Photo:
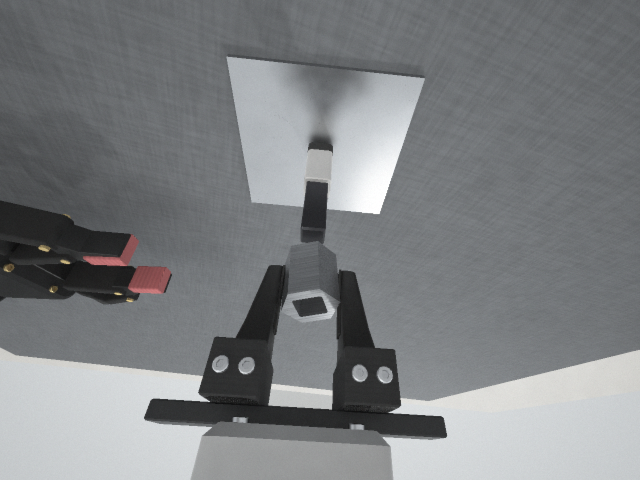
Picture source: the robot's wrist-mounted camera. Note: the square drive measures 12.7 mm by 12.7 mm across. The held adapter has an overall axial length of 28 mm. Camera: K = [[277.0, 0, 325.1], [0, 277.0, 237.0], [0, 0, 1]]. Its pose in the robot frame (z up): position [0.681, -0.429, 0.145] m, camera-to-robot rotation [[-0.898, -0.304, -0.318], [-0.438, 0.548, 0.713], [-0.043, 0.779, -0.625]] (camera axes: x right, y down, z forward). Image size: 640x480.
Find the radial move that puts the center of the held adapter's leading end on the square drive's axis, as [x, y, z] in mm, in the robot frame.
[1.6, -4.5, 0.0]

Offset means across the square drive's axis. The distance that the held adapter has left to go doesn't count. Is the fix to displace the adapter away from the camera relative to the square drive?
No

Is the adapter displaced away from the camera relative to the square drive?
Yes

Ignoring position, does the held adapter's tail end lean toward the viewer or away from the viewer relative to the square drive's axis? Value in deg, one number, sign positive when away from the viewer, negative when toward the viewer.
-9

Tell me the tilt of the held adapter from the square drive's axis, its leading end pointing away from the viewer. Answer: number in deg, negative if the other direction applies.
9

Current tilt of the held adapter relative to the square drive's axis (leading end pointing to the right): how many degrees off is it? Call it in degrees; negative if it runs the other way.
-4

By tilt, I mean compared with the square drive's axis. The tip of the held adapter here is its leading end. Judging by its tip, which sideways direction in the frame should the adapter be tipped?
Right

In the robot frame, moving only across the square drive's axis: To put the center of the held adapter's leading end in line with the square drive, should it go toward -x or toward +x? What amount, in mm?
1.6 mm +x

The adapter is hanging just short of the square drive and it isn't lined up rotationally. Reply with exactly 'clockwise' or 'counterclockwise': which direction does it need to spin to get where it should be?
clockwise

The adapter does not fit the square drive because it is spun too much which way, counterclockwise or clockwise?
counterclockwise

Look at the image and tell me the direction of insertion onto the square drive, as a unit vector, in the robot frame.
[0.00, 0.00, -1.00]

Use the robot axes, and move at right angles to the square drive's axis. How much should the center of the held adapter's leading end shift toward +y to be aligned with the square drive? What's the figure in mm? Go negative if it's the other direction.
-4.5

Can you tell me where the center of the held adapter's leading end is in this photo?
(310, 258)

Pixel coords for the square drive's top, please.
(312, 237)

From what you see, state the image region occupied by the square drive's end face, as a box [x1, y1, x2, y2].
[302, 229, 323, 244]

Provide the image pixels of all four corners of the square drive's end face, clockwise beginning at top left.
(302, 229), (323, 231), (322, 244), (302, 242)

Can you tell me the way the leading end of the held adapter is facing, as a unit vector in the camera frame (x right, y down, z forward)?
[-0.04, -0.68, 0.73]

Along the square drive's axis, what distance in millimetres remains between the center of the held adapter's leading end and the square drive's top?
10.3 mm

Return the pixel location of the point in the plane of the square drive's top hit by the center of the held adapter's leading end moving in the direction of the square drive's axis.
(311, 242)
